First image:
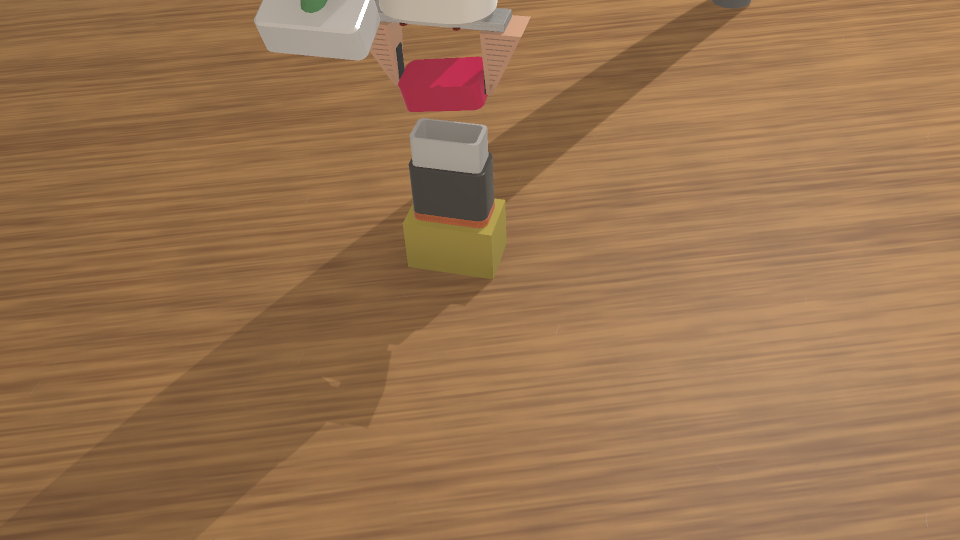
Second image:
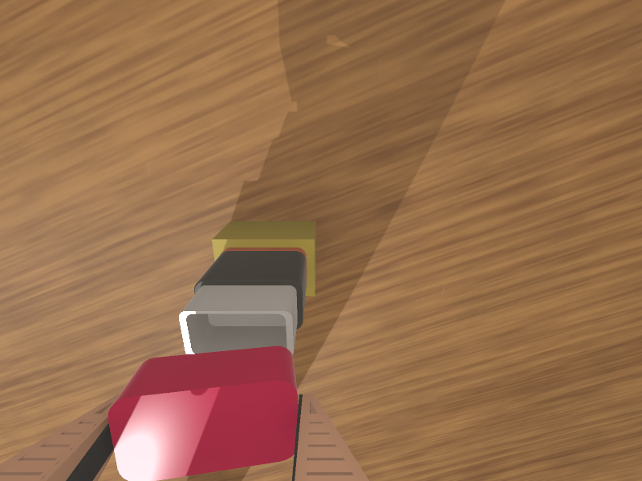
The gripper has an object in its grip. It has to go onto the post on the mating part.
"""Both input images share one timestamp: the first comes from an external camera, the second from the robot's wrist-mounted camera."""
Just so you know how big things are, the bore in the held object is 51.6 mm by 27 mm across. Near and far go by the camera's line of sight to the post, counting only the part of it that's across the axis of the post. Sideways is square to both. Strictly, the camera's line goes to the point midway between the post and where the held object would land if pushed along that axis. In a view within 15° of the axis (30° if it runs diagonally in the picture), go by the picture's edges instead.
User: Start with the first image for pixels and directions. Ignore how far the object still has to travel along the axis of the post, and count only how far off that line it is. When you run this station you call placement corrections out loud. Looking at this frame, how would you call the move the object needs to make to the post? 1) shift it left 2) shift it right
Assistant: 1
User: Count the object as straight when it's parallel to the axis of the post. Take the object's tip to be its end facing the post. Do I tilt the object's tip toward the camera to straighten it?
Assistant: Yes.
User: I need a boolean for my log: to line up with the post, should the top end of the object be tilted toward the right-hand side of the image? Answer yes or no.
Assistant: yes
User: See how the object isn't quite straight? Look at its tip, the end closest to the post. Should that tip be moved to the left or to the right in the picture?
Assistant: Left
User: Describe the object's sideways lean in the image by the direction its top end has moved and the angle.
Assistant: Left, 11°
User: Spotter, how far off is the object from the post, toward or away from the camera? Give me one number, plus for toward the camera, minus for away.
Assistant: -5 mm
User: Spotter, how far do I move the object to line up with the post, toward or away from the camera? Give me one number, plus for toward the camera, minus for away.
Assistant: +5 mm
